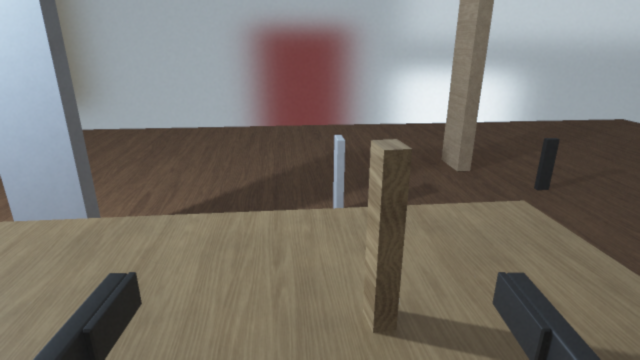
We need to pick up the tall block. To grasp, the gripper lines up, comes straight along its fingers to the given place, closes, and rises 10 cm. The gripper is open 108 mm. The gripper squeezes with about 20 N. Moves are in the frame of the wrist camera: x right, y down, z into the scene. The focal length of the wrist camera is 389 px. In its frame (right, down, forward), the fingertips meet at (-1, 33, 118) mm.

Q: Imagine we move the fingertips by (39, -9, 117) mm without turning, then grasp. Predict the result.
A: It's held firmly, and lifts cleanly.

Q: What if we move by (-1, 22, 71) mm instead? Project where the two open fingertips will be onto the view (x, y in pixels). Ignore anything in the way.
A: (205, 293) and (426, 293)

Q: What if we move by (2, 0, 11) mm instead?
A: (161, 278) and (487, 278)

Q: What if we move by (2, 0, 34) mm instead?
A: (184, 263) and (460, 263)

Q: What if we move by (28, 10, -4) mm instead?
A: (227, 326) and (594, 325)

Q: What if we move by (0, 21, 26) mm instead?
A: (172, 323) and (462, 323)

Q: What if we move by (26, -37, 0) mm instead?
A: (224, 165) and (579, 165)
